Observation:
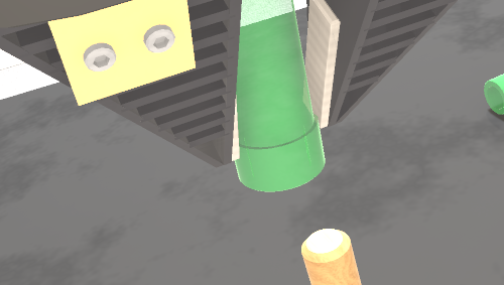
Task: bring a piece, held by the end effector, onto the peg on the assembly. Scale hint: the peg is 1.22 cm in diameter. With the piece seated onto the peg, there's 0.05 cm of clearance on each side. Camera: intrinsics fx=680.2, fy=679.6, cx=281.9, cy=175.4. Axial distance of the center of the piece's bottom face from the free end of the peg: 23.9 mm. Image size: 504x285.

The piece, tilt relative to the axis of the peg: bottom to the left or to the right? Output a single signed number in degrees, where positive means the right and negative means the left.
-4

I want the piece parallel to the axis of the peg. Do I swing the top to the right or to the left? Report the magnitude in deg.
Left, 4°

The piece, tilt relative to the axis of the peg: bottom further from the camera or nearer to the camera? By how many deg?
Nearer, 1°

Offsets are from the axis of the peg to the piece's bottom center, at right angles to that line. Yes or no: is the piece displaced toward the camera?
Yes

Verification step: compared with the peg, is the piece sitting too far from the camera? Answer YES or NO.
NO
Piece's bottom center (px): x=281, y=167
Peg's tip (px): x=324, y=240
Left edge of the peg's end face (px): x=306, y=245
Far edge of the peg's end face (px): x=320, y=229
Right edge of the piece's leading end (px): x=324, y=158
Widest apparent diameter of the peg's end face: 37 px
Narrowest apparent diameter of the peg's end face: 23 px
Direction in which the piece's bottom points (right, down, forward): [0.18, 0.84, 0.51]
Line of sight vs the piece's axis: 60°
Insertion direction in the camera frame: [0.24, 0.81, 0.54]
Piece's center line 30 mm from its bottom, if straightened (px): x=244, y=43
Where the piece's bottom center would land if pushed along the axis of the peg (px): x=305, y=248
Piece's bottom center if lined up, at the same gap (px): x=301, y=159
